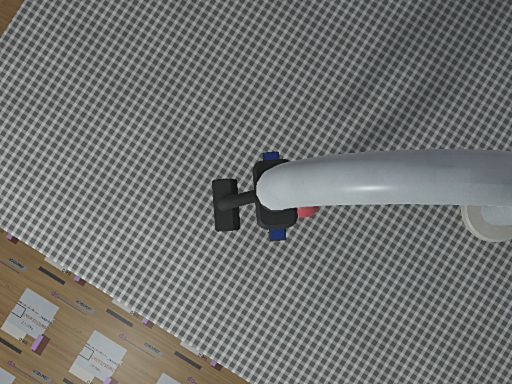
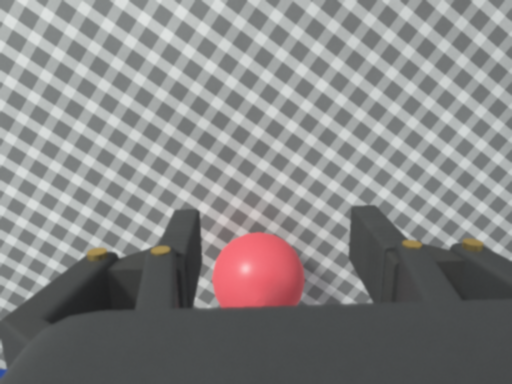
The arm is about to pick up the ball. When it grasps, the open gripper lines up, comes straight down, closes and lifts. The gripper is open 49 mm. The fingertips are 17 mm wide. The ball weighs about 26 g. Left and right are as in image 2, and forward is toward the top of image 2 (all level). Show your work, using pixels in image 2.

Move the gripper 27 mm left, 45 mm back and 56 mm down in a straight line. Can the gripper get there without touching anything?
Path of the gripper's tip: [275, 235] to [210, 278]
Height above the table: 75 mm to 19 mm
After 49 mm, a finger hits the ball at [286, 283].
Answer: No.
